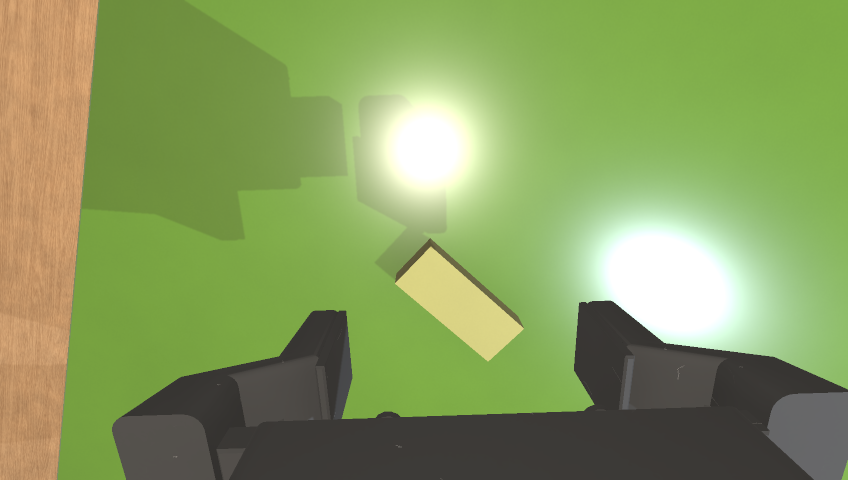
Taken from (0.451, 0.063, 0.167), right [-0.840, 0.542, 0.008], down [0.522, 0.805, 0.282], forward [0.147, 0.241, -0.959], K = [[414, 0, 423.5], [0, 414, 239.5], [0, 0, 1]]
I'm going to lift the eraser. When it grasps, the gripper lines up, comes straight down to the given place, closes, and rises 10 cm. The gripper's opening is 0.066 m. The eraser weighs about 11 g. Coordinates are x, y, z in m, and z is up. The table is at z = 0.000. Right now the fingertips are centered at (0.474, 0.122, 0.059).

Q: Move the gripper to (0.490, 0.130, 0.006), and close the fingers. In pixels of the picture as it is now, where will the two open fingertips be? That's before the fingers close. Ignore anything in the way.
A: (350, 311) and (505, 306)

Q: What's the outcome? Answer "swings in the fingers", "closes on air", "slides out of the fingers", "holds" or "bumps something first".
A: bumps something first

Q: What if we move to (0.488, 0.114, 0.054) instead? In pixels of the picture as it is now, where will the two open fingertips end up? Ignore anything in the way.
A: (298, 337) and (516, 330)

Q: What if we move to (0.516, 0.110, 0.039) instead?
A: (241, 346) and (432, 339)

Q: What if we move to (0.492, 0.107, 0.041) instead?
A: (288, 306) and (487, 299)

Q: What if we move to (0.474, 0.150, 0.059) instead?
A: (403, 412) and (617, 405)
